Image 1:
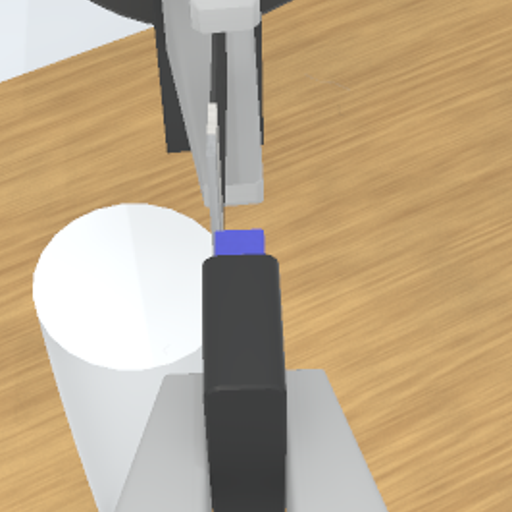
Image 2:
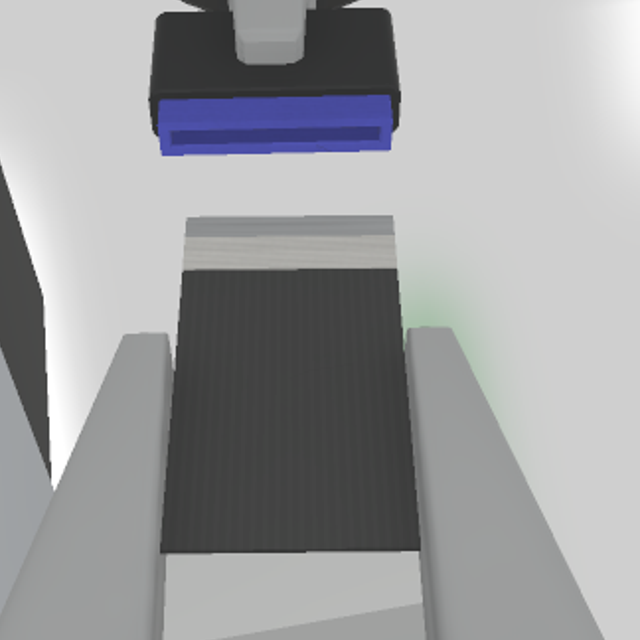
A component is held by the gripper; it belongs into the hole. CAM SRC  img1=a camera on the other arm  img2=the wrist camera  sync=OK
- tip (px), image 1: (215, 236)
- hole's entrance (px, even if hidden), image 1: (242, 320)
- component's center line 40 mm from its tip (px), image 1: (220, 47)
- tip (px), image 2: (289, 219)
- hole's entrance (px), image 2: (275, 137)
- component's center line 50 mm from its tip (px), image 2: (290, 531)
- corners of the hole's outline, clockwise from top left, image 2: (170, 132), (380, 127), (379, 141), (172, 146)
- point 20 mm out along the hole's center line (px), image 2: (277, 238)
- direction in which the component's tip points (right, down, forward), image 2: [-0.01, -0.75, 0.66]
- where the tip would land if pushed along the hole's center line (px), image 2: (288, 154)
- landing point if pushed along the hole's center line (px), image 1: (217, 312)

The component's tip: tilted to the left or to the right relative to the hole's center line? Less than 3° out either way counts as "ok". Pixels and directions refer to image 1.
ok

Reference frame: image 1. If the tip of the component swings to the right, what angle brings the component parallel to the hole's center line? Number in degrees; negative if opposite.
2

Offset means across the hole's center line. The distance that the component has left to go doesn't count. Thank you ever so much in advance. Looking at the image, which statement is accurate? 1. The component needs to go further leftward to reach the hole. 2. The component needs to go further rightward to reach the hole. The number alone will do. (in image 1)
2

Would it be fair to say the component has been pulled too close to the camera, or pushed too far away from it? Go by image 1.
pulled

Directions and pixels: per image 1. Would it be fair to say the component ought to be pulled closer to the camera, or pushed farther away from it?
pushed

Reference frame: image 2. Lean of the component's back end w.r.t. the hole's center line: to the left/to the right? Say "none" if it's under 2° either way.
none

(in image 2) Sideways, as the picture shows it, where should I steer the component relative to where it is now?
Further left

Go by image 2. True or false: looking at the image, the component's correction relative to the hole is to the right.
False
